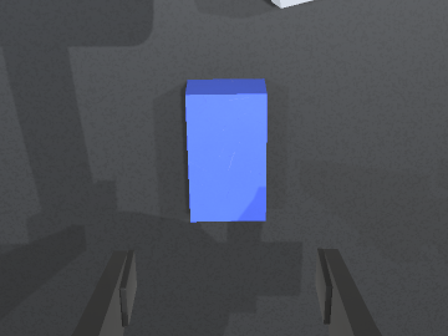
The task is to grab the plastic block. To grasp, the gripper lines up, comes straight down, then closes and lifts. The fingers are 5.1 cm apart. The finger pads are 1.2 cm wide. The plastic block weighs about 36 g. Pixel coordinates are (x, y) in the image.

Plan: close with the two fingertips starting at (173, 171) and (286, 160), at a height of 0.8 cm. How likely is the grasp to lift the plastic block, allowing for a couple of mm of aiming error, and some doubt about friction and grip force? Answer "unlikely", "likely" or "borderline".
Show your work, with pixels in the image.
Way in: clear.
The fingers overlap it by 1.3 cm from their tips.
Width at the pads: 3.3 cm
Once gripped, the pads press on it head-on.
Weight: about 36 g
Center of mass: (227, 150), 0.9 cm horizontally from the middle of where it's gripped
The pads can hold that.
Answer: likely
